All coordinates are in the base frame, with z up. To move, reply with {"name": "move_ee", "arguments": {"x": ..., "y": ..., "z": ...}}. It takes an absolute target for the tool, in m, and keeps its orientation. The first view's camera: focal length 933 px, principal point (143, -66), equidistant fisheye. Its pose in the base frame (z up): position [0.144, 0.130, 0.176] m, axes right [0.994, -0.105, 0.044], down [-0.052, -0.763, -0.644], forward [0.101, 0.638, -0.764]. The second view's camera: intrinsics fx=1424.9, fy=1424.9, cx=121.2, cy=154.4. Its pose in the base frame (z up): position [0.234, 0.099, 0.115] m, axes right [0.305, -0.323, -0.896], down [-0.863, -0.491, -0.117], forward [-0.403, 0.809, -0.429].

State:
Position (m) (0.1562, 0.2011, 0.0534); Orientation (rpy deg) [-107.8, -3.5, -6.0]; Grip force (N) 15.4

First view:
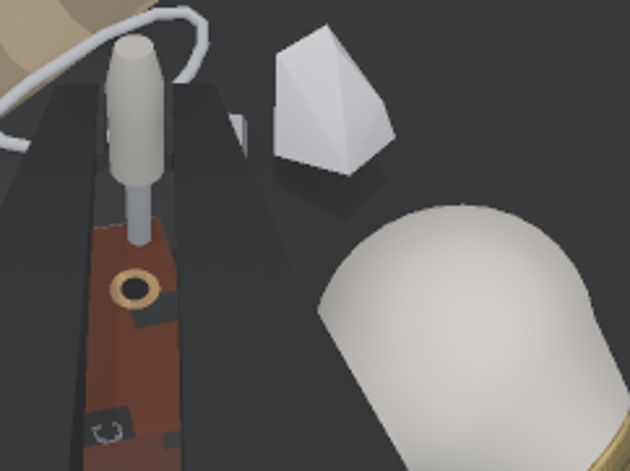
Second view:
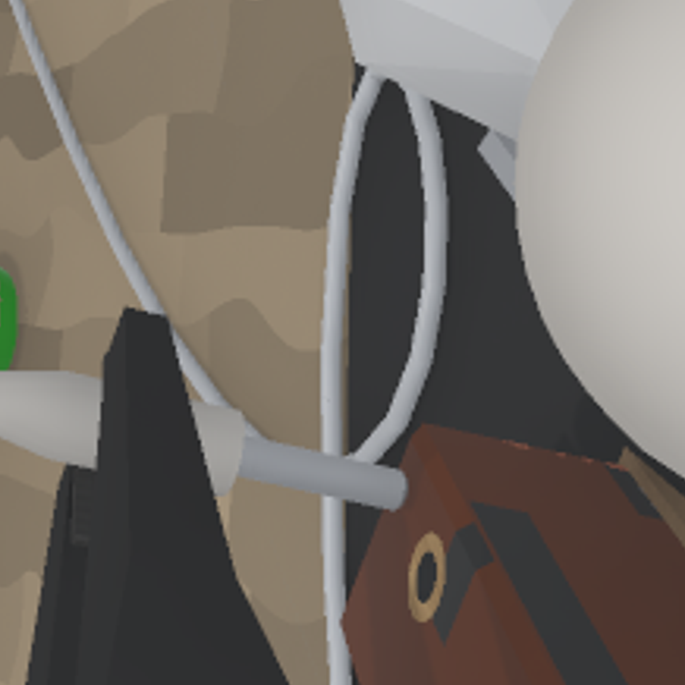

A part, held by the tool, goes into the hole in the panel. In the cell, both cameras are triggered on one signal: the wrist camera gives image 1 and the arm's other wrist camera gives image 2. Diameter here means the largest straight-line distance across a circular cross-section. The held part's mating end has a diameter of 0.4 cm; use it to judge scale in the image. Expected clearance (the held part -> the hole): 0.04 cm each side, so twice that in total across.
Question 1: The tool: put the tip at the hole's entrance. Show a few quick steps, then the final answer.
Now at (0.1562, 0.2011, 0.0534)
Move by (-0.0019, -0.0097, 0.0021)
x: 0.1562 - 0.0019 = 0.1543
y: 0.2011 - 0.0097 = 0.1914
z: 0.0534 + 0.0021 = 0.0555
Final answer: {"name": "move_ee", "arguments": {"x": 0.1543, "y": 0.1914, "z": 0.0555}}
